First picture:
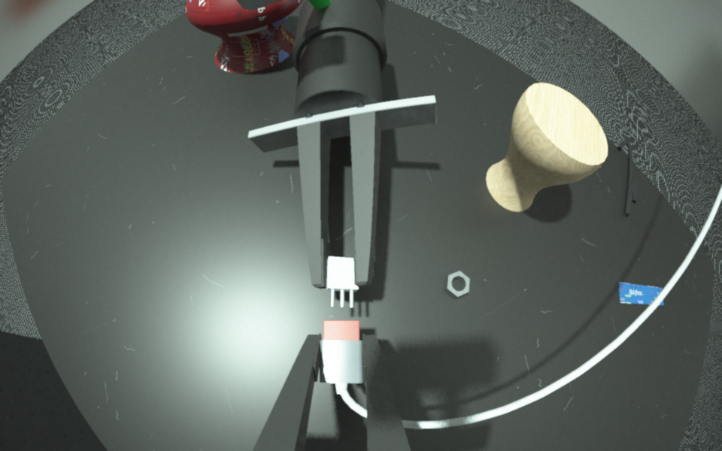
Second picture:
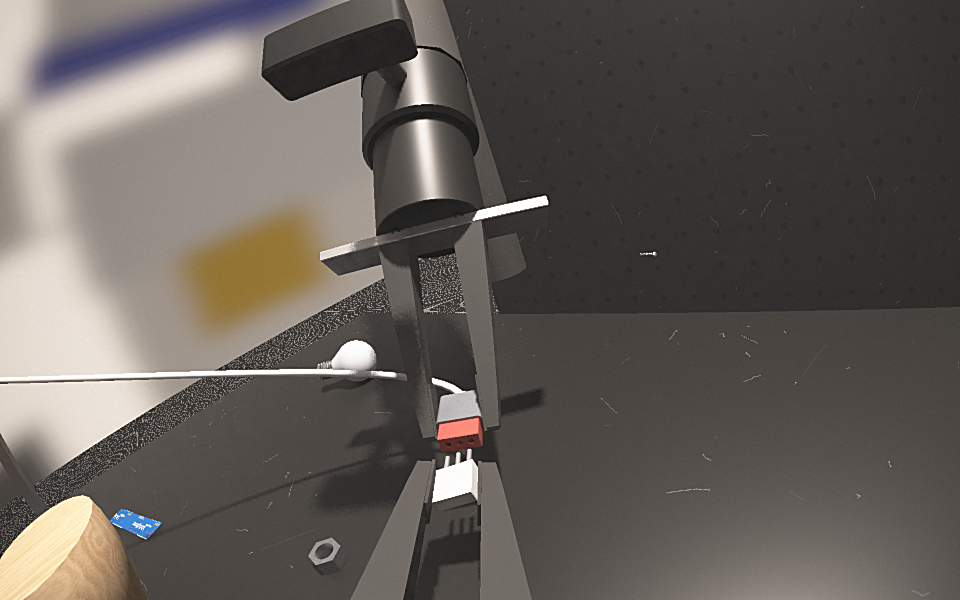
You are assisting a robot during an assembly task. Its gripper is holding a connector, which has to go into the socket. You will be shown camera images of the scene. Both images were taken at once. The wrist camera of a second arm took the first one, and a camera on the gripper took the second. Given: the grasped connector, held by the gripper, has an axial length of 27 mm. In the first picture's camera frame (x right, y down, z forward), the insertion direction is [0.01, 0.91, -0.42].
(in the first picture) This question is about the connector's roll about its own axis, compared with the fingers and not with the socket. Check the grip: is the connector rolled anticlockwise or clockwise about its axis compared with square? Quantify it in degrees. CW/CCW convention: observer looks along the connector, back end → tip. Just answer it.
26° anticlockwise
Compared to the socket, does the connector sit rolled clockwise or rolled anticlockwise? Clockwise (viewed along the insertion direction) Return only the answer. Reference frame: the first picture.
Anticlockwise
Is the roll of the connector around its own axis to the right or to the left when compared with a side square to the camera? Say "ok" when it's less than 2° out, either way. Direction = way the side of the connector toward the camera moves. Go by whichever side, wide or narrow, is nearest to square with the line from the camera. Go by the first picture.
Right
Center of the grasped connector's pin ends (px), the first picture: [342, 307]
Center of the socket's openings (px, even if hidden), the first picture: [341, 321]
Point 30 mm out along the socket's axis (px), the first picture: [342, 266]
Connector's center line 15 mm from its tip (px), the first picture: [342, 279]
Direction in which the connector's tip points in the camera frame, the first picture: [0.01, 0.91, -0.42]
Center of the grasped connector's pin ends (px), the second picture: [458, 454]
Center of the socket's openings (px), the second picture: [459, 443]
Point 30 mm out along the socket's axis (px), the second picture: [455, 493]
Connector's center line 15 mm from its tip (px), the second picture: [456, 479]
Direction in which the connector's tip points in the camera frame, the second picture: [0.01, -0.35, 0.94]
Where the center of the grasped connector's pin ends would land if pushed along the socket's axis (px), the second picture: [459, 442]
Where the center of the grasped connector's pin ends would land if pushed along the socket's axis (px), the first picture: [341, 321]
